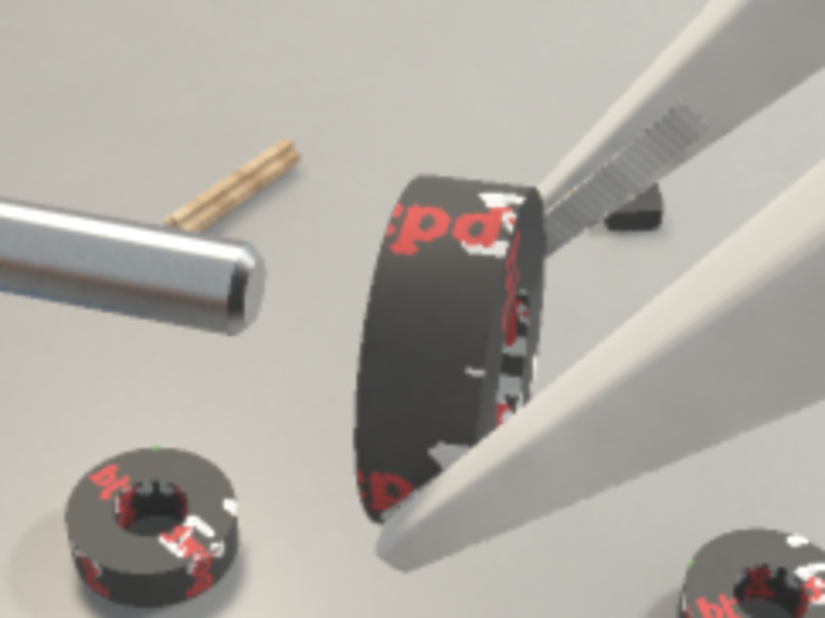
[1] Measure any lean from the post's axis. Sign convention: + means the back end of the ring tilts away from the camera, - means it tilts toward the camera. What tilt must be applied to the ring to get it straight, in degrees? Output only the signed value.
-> +3
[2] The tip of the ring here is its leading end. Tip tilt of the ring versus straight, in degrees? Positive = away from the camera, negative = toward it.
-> +3°
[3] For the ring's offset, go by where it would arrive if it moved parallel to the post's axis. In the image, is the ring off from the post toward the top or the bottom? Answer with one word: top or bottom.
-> bottom
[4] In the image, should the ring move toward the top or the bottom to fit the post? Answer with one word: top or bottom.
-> top
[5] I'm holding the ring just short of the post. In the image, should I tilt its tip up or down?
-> Up
